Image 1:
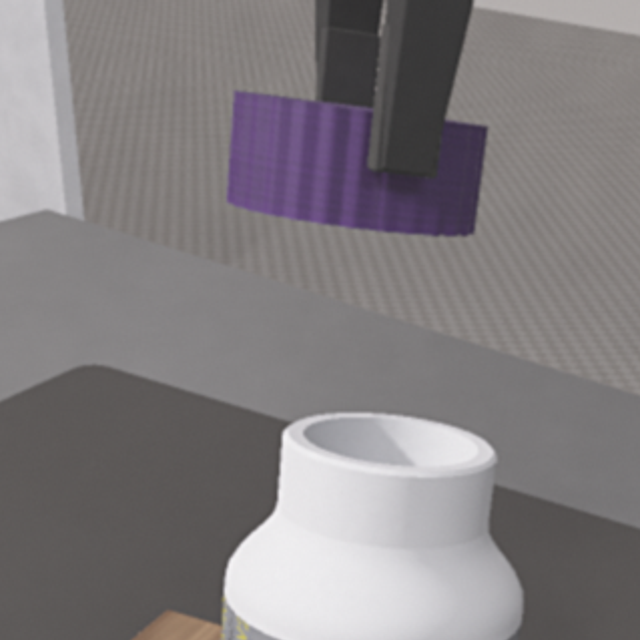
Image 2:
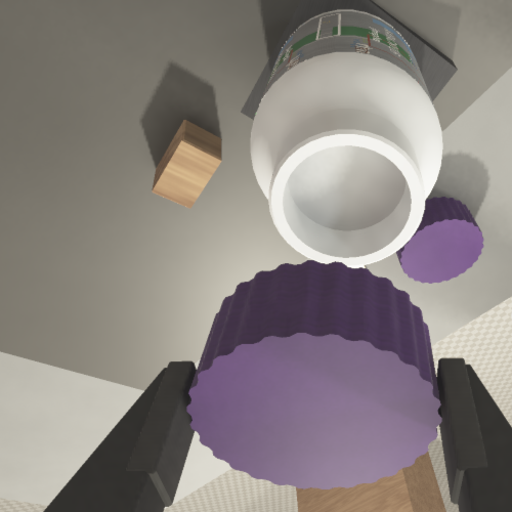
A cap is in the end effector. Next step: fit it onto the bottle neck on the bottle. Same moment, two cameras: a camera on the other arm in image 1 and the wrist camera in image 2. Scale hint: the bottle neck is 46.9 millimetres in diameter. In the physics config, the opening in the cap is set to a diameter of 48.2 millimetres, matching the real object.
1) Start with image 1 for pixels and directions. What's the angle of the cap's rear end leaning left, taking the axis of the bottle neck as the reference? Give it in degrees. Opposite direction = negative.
-1

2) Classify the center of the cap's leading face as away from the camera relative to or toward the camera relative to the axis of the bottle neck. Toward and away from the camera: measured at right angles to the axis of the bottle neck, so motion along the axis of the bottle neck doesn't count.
Away

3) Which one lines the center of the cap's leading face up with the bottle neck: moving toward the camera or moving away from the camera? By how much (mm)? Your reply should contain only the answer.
3.7 mm toward

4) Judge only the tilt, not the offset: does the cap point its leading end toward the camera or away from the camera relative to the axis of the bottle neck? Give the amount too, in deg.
1 degree toward
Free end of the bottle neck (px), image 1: (391, 440)
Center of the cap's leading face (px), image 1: (352, 216)
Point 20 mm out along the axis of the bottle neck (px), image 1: (400, 350)
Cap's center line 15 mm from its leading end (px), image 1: (359, 141)
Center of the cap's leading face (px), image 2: (321, 347)
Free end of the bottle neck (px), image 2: (347, 206)
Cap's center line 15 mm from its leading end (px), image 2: (317, 397)
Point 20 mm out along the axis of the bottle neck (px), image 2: (347, 244)
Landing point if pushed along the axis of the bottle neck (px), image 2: (327, 238)
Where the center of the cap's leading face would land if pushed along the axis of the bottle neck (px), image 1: (333, 430)
